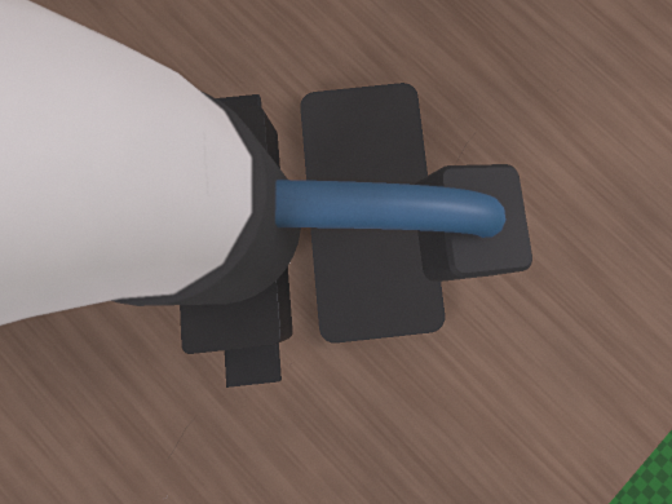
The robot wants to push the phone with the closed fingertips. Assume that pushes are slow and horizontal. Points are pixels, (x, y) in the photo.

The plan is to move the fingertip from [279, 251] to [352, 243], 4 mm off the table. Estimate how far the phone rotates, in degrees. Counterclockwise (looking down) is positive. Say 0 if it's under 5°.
12
